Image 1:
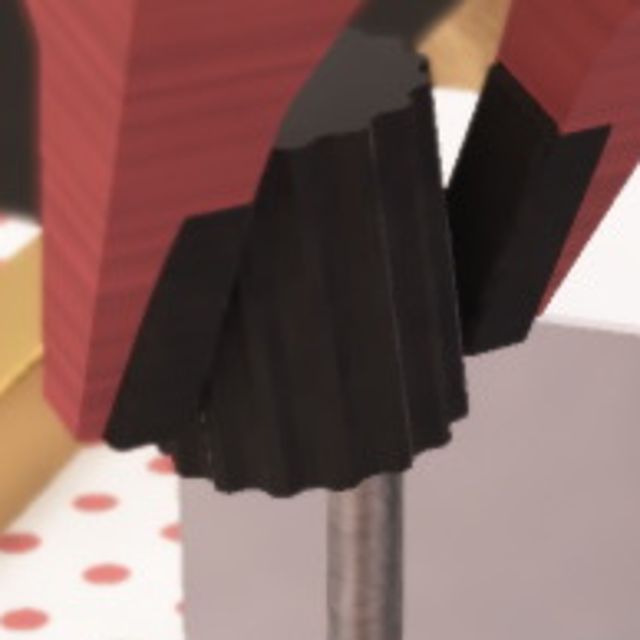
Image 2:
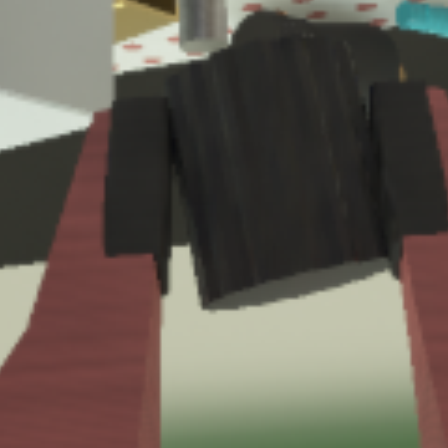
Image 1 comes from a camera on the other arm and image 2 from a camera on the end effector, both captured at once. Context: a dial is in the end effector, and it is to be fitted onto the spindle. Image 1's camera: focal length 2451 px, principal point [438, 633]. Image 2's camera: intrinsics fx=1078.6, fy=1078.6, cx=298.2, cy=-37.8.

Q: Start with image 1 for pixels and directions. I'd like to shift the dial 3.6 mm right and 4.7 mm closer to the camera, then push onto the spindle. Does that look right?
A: Not yet. That move goes the wrong way. Swing the dial's rear end 7.2 degrees right and 5.2 degrees farther from the camera, pivoting on its leading end. Shift the dial 3.6 mm right and 4.7 mm farther from the camera. Then push it straight on.
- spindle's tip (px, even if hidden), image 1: [365, 440]
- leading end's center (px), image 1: [312, 416]
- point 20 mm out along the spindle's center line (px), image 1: [366, 153]
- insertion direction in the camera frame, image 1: [-0.02, 0.88, 0.47]
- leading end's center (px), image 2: [256, 71]
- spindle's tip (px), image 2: [204, 47]
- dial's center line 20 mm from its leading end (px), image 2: [298, 258]
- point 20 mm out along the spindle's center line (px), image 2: [211, 232]
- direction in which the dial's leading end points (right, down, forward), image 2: [-0.22, -0.90, 0.38]
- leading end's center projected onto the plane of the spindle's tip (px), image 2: [254, 38]
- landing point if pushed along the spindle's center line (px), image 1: [312, 468]
